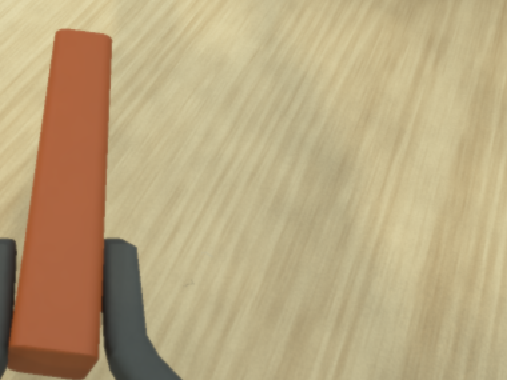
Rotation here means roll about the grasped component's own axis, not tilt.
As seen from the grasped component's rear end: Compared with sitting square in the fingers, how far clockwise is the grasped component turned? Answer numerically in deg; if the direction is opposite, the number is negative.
+5.0
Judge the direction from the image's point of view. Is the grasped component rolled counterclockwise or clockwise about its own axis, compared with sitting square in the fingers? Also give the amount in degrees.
Clockwise, 5.0 deg
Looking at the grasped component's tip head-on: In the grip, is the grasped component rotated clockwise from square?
No
